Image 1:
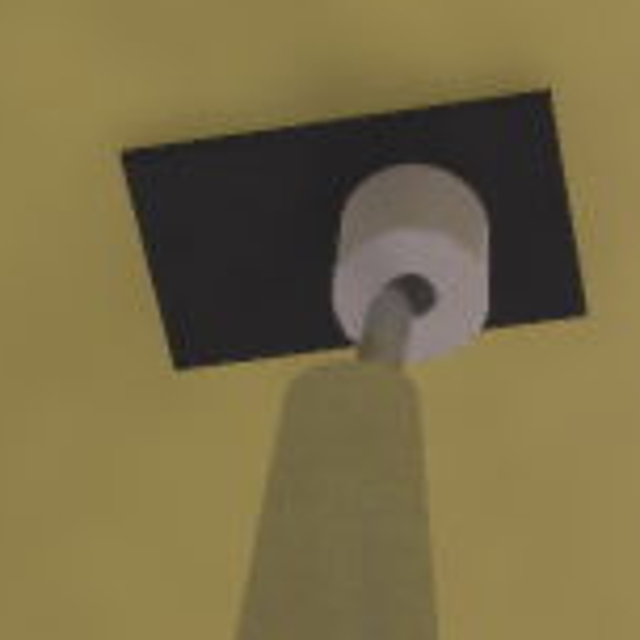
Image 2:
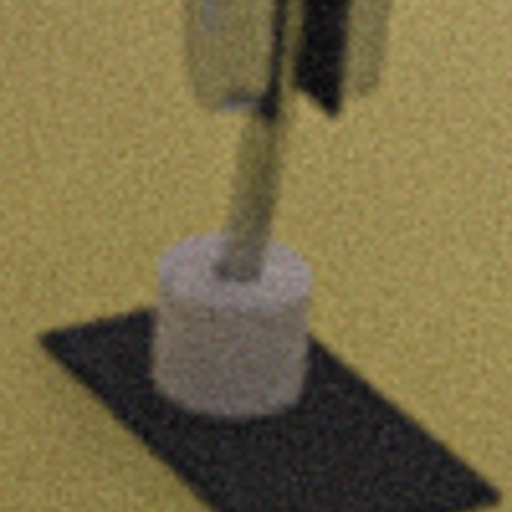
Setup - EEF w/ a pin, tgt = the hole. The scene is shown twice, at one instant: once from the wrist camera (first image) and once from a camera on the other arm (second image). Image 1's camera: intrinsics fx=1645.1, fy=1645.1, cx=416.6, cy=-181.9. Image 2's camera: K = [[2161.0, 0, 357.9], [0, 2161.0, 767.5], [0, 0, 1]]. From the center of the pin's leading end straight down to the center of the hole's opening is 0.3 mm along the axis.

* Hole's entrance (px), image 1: (410, 297)
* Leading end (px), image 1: (392, 297)
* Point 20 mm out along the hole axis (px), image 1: (403, 414)
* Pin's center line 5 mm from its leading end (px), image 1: (387, 326)
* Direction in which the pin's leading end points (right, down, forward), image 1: [0.11, -0.34, 0.93]
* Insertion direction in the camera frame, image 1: [0.03, -0.30, 0.95]
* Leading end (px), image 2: (241, 274)
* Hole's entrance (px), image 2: (236, 268)
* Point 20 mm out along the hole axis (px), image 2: (250, 98)
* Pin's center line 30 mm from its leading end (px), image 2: (285, 21)
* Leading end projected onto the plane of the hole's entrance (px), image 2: (241, 276)
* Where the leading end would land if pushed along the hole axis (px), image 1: (393, 296)

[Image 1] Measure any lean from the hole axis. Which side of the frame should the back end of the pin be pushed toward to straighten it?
Right

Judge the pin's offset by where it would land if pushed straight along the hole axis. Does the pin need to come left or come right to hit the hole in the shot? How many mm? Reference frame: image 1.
Right, 2.0 mm

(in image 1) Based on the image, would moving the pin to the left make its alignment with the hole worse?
Yes
